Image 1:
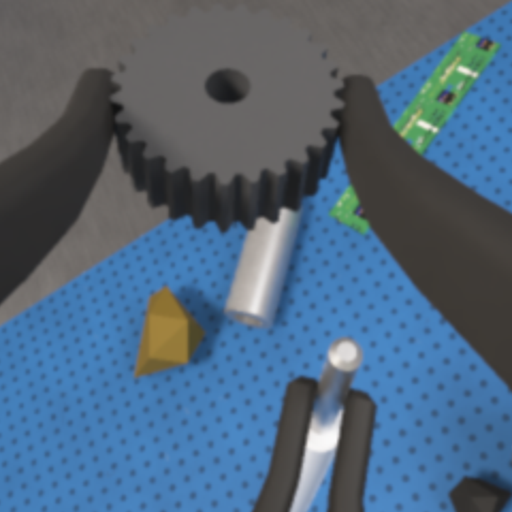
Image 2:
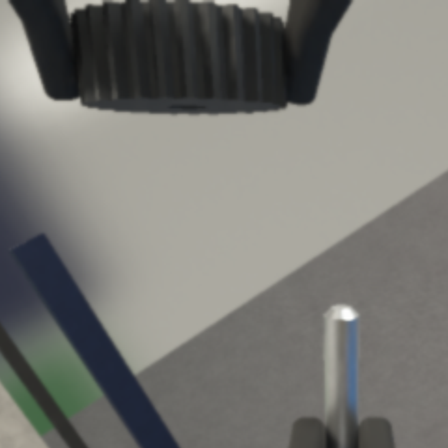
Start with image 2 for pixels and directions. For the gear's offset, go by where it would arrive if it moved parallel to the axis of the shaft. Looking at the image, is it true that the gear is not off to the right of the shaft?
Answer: Yes

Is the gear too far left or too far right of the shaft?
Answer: left

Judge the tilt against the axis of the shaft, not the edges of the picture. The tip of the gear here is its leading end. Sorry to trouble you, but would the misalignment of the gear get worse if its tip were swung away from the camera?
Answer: No

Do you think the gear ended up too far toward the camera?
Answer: No

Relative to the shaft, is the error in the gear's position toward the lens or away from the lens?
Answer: Away from the lens

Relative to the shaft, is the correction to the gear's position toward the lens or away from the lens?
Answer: Toward the lens
